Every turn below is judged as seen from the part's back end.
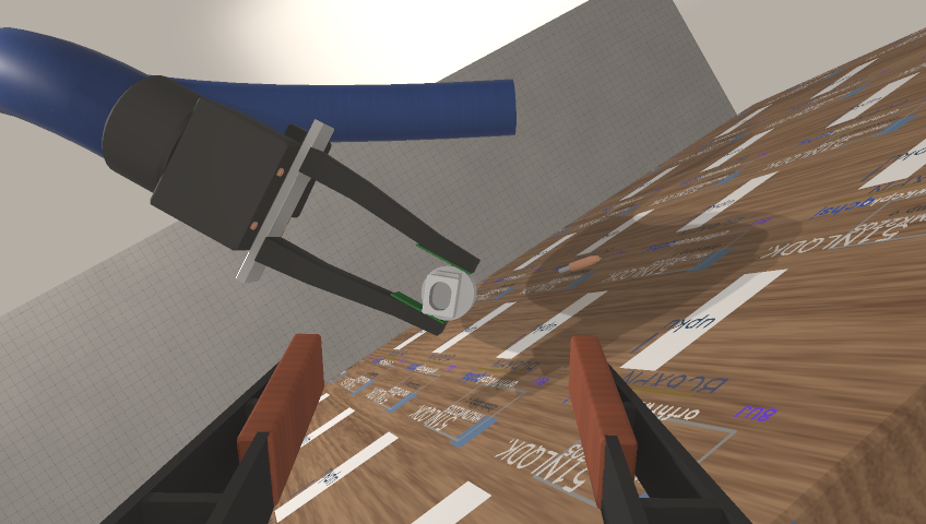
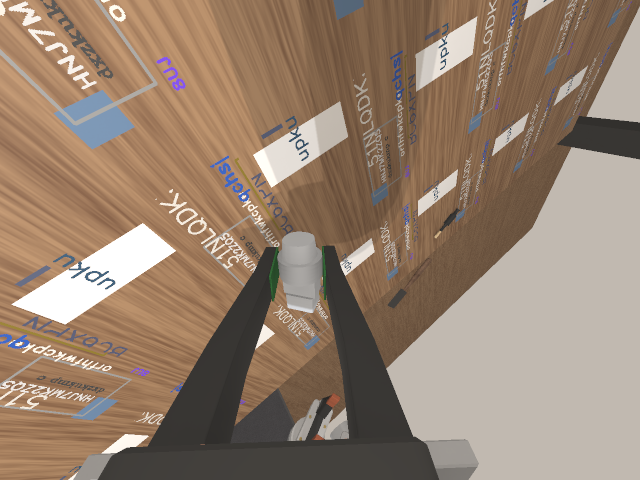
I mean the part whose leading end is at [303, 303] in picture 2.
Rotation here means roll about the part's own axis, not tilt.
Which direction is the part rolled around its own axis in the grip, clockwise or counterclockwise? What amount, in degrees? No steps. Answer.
19° clockwise
